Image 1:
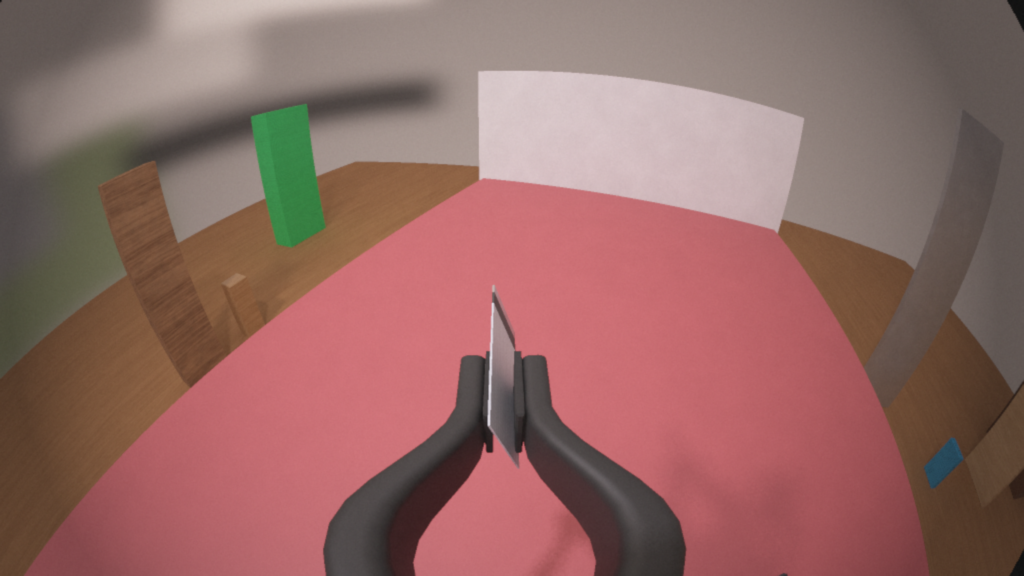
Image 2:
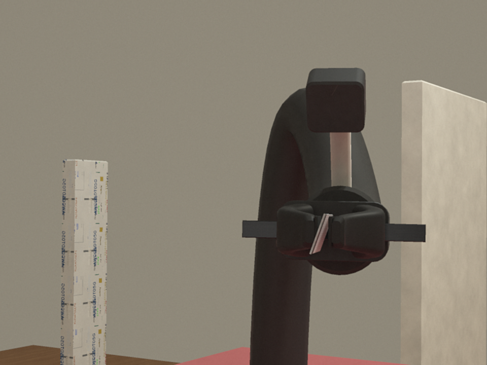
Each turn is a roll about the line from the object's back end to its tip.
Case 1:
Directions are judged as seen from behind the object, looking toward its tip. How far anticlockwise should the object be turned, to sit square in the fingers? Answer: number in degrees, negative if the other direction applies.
-19
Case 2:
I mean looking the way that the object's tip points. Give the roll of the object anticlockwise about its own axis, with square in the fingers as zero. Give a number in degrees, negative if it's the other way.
19
